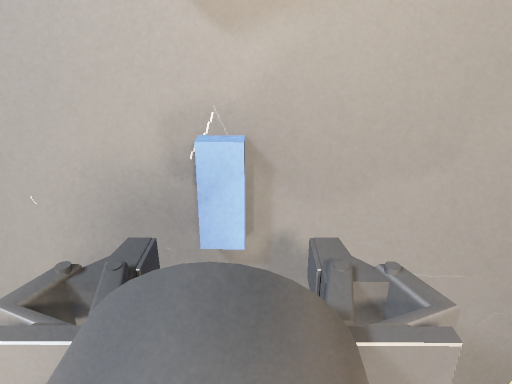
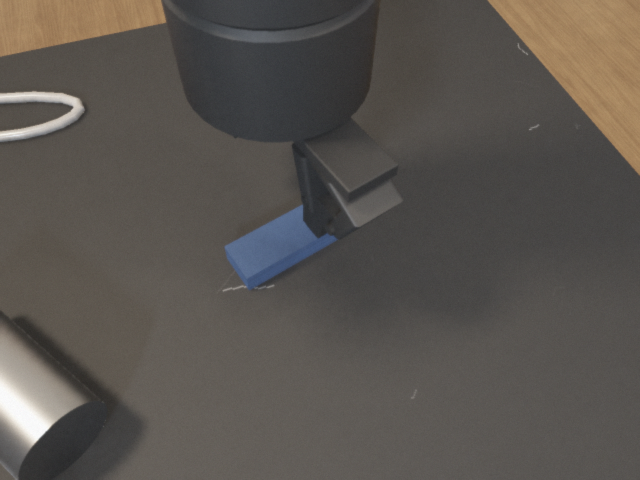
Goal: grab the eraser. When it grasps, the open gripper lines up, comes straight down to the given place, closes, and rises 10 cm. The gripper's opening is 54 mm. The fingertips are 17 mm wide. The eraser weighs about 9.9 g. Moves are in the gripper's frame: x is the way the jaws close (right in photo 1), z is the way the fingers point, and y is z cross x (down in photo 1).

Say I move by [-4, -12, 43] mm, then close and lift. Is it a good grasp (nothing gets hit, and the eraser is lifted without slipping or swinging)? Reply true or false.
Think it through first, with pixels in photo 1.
Open fingertips: [171, 182] and [289, 182]
Their height above the table: 4 mm
Way in: clear.
The fingers overlap it by 7 mm from their tips.
Width at the pads: 20 mm
Once gripped, the pads press on it head-on.
Weight: about 9.9 g
Center of mass: [222, 193], 5 mm horizontally from the middle of where it's gripped
The pads can hold that.
Answer: true
